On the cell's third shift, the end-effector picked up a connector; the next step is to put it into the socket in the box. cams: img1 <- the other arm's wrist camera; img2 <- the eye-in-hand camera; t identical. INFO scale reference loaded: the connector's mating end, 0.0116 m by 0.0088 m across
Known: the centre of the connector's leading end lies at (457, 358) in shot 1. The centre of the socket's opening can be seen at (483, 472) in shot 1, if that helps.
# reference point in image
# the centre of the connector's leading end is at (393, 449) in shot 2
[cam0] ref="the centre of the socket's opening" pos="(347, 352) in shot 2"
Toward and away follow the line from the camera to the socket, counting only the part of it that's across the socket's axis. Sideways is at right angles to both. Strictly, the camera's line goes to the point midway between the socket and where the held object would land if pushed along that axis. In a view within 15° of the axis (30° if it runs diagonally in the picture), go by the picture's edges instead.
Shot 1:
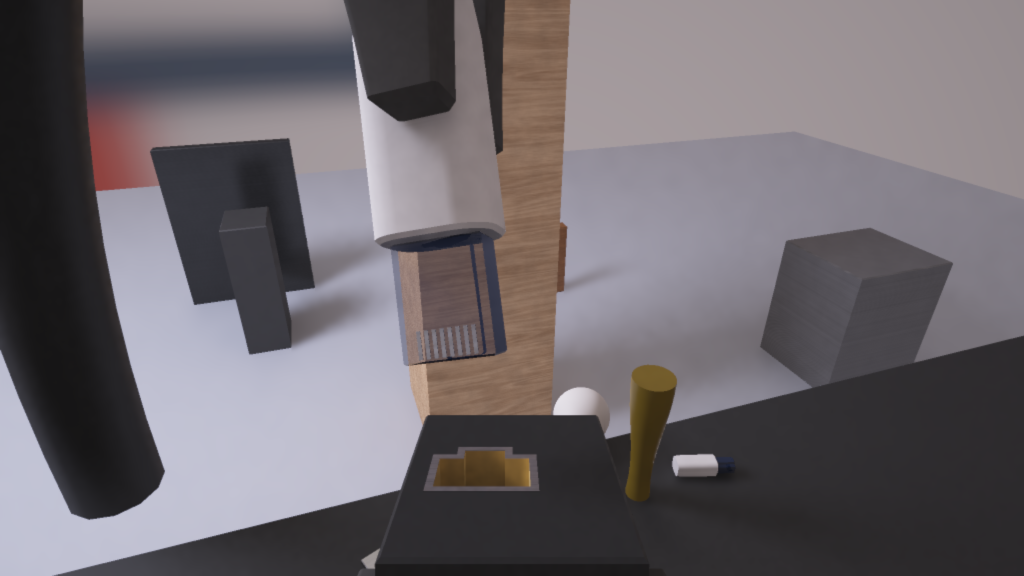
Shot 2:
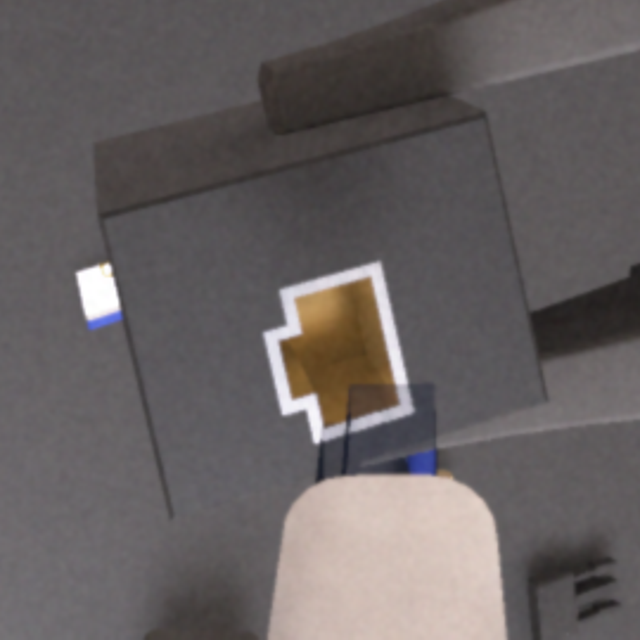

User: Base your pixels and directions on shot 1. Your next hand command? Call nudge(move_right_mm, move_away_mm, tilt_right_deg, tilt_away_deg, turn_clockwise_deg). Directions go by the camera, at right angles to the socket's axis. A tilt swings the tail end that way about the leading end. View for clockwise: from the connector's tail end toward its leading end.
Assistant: nudge(3.1, -0.2, 6, -16, -10)
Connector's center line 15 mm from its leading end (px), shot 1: (443, 241)
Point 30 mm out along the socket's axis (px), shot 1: (480, 244)
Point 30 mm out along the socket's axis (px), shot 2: (431, 486)
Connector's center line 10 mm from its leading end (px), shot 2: (391, 527)
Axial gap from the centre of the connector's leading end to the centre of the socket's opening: 15.5 mm
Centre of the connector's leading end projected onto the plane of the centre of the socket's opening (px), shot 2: (354, 385)
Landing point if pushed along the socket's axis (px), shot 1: (459, 472)
